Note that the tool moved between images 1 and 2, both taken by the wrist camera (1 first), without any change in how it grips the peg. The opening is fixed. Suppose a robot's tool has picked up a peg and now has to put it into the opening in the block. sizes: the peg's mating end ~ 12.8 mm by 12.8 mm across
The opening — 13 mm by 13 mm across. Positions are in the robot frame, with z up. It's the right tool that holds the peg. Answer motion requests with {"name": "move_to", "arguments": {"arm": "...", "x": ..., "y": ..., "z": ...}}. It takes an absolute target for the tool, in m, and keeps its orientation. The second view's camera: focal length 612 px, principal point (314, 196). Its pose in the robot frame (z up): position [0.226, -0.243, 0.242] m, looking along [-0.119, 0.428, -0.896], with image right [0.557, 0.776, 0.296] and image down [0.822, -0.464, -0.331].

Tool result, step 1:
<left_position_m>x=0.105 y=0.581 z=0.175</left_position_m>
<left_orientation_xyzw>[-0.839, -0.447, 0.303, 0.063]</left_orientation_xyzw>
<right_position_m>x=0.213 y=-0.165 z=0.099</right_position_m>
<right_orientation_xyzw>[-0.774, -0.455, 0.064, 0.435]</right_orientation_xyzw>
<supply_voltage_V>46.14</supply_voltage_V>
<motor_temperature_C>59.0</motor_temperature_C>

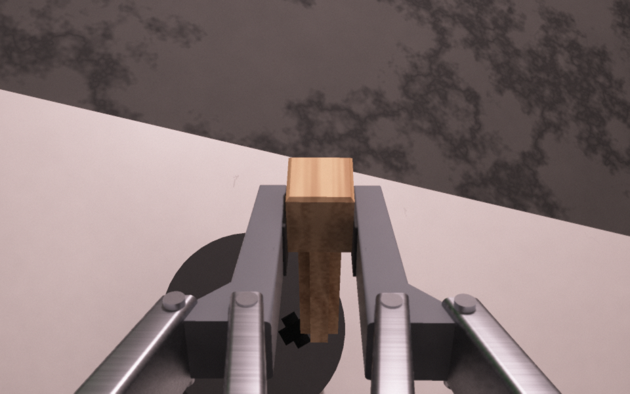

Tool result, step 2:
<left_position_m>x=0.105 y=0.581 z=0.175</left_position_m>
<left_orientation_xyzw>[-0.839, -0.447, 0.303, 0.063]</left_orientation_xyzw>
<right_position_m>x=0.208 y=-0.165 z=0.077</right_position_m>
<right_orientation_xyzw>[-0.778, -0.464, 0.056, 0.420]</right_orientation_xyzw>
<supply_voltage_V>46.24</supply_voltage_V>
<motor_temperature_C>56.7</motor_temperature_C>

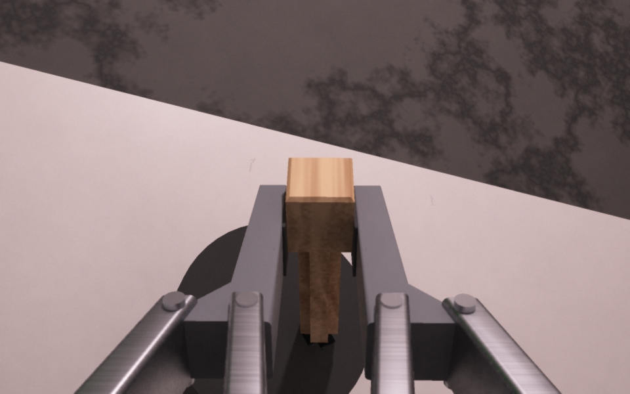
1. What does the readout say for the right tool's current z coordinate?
0.077
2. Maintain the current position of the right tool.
{"name": "move_to", "arguments": {"arm": "right", "x": 0.208, "y": -0.165, "z": 0.077}}
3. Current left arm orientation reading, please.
[-0.839, -0.447, 0.303, 0.063]
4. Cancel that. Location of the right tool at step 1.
x=0.213 y=-0.165 z=0.099
